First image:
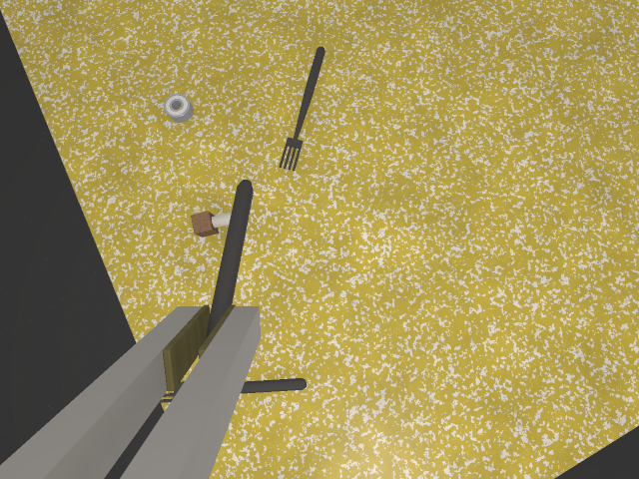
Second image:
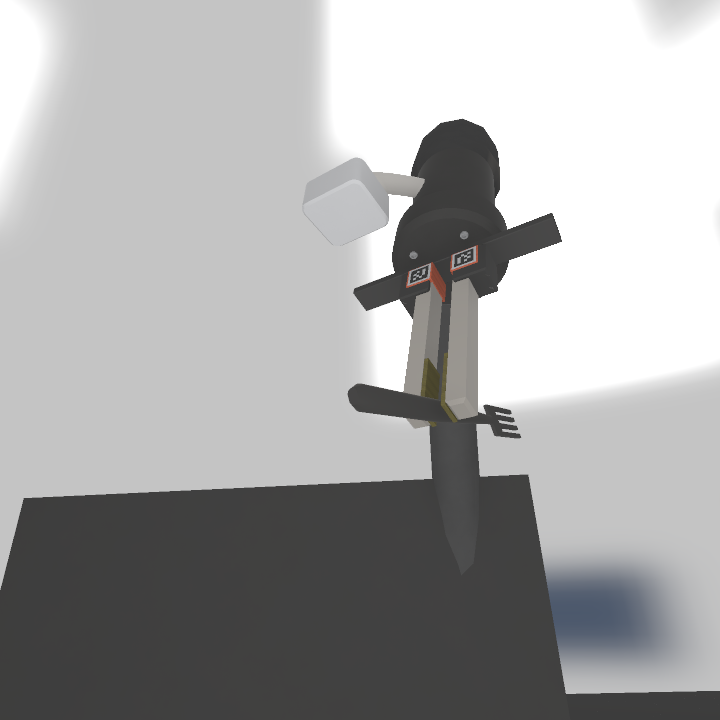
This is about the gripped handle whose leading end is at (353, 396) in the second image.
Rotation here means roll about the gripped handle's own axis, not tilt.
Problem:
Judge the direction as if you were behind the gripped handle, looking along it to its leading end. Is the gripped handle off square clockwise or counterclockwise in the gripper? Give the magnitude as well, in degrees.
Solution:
Clockwise, 10 degrees
